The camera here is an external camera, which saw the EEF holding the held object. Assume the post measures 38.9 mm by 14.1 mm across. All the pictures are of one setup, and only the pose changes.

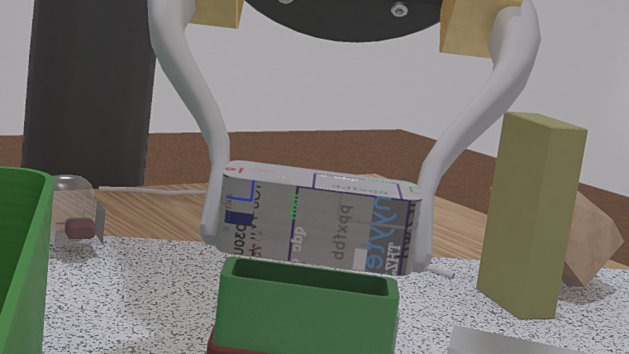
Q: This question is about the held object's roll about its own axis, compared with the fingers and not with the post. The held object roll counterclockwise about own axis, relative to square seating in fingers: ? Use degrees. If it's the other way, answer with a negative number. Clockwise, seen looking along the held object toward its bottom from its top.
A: 0
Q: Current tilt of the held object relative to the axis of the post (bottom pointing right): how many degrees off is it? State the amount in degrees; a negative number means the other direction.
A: 0
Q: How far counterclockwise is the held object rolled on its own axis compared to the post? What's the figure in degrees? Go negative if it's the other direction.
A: 0
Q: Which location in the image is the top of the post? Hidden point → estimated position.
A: (310, 276)
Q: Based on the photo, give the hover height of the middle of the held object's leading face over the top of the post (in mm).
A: 5.6 mm

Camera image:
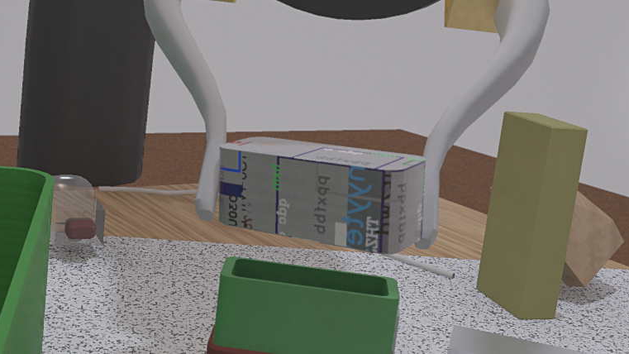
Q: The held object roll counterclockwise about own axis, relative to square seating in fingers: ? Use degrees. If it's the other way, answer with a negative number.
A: -27
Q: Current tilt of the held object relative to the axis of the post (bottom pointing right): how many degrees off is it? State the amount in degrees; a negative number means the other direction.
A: 5
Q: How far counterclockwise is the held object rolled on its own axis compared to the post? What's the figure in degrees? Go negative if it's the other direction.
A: -27
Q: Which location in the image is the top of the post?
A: (310, 276)
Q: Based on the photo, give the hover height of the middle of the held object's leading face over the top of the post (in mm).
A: 12.8 mm

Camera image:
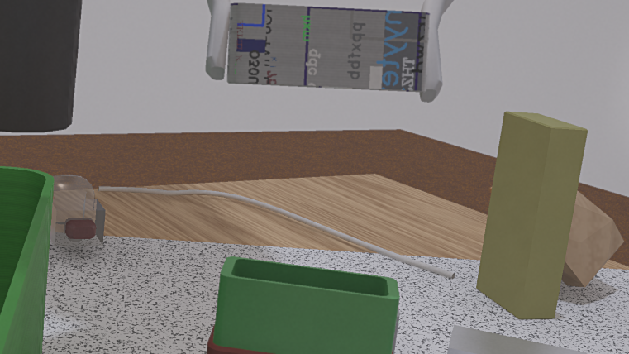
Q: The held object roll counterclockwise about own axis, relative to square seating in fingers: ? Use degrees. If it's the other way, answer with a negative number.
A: 0
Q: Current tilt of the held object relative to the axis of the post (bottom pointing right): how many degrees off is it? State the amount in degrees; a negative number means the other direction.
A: 4
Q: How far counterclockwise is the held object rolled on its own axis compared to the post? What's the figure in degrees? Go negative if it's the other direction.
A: 7
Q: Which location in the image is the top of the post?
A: (310, 276)
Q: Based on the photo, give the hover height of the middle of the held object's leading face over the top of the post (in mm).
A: 41.5 mm

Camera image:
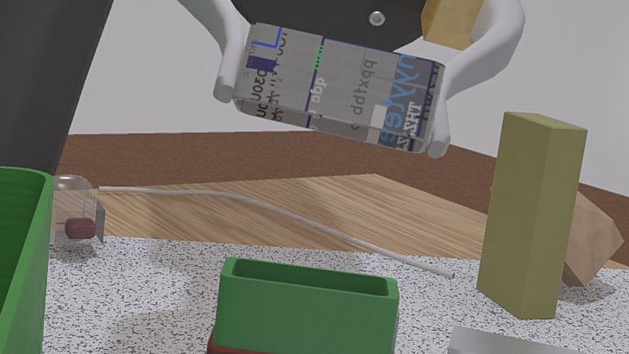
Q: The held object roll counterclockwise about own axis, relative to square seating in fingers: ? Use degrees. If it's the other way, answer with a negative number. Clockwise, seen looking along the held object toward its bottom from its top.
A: -10
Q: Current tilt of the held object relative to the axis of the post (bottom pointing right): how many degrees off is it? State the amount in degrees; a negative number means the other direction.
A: -6
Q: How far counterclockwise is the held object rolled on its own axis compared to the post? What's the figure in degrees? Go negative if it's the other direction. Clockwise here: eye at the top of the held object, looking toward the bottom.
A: -3
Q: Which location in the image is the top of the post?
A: (310, 276)
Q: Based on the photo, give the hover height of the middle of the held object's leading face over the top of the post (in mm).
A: 33.9 mm
